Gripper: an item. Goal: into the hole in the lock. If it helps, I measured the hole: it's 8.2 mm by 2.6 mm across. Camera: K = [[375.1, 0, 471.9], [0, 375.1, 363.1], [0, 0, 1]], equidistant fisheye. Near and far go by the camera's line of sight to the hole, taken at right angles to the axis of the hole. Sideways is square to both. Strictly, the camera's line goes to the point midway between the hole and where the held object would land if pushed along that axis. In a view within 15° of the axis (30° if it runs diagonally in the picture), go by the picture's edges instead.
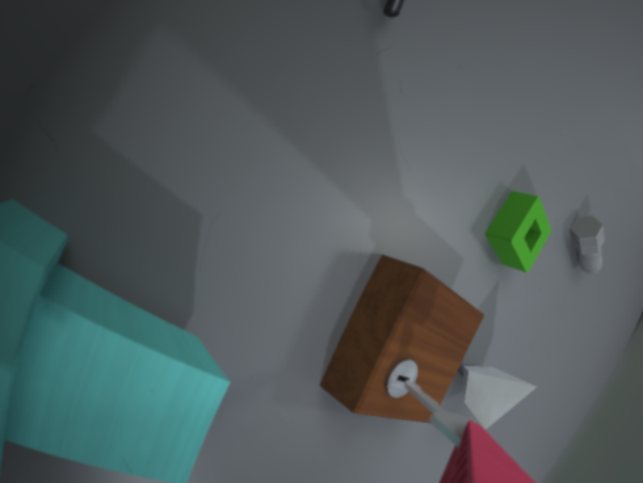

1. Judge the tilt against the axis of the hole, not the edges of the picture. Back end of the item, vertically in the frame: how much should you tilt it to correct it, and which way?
7.9°, up
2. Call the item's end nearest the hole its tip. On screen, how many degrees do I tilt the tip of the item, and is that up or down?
7.9°, down
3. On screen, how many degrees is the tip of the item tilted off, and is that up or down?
7.9°, up
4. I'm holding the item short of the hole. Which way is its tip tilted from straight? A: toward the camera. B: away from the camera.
B
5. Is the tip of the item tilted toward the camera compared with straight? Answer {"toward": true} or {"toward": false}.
{"toward": false}
